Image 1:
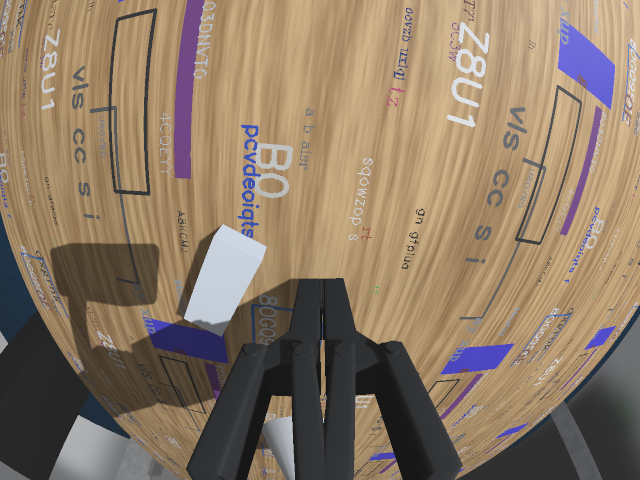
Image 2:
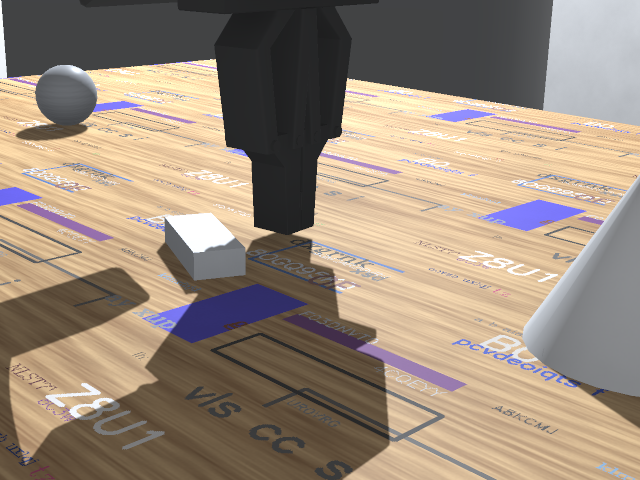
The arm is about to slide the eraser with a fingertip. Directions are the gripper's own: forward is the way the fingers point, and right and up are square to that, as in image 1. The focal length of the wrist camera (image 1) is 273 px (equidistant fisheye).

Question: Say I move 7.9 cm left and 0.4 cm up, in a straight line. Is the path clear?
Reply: No.
